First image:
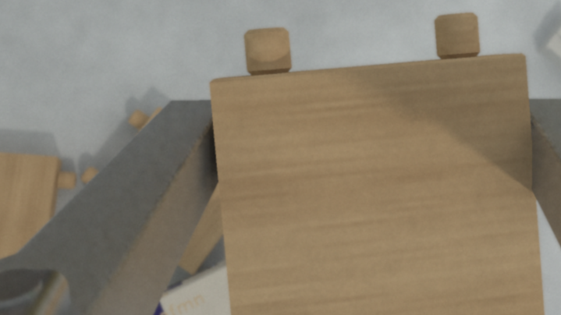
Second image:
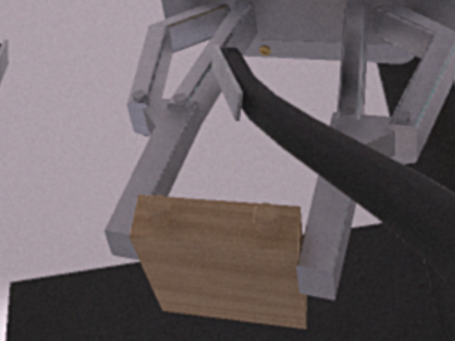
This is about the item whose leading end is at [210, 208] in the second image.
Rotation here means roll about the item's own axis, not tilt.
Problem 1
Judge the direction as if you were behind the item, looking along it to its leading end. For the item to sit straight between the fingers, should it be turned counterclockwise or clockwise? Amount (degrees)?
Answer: Counterclockwise, 7 degrees

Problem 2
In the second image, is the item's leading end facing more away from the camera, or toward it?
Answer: Toward
